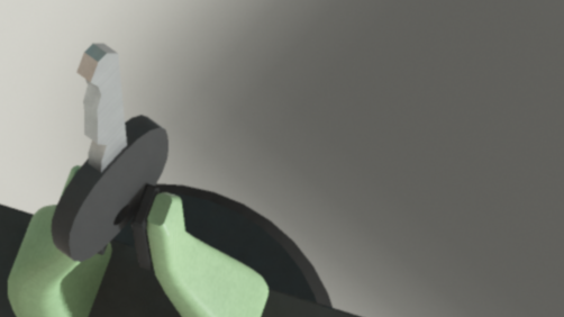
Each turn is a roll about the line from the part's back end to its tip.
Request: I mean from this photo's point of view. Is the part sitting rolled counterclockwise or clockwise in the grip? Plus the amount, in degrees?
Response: Clockwise, 19.9 degrees
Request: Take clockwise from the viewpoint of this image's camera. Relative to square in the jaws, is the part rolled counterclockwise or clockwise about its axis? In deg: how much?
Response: Clockwise, 19.9 degrees
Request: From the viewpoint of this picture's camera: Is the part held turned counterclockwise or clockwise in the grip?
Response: Clockwise
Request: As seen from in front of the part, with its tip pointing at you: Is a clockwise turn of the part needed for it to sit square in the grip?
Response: No
